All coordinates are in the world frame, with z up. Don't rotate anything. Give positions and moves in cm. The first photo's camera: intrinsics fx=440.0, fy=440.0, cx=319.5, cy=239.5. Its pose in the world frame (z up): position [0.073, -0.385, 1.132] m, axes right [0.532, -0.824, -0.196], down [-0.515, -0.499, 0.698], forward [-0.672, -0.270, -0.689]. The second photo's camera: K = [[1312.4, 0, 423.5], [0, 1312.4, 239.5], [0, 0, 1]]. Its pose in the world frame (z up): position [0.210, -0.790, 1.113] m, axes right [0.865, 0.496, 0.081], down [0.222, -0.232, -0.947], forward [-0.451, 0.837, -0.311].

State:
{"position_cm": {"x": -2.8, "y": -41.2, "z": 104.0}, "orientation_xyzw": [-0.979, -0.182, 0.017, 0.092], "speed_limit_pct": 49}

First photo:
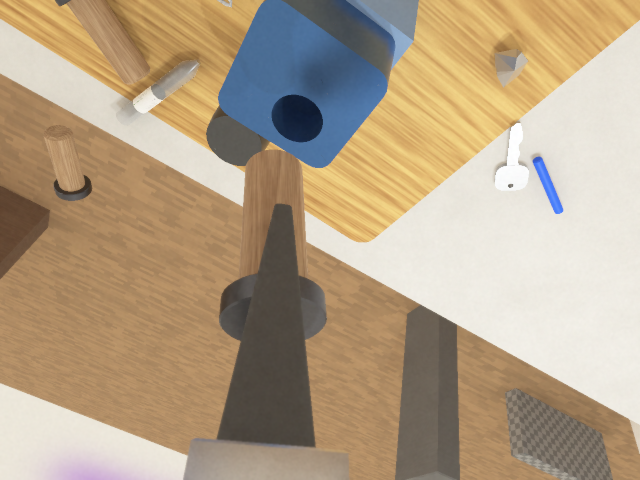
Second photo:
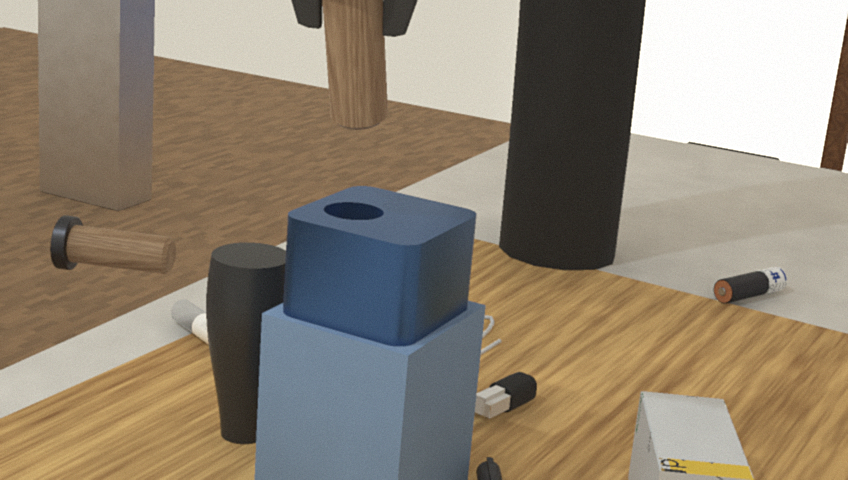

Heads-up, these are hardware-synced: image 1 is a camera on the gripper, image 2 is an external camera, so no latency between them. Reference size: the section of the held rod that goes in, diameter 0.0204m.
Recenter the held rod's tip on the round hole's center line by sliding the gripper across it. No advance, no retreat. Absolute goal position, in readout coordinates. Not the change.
{"x": -2.8, "y": -41.2, "z": 104.0}
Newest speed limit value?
49%
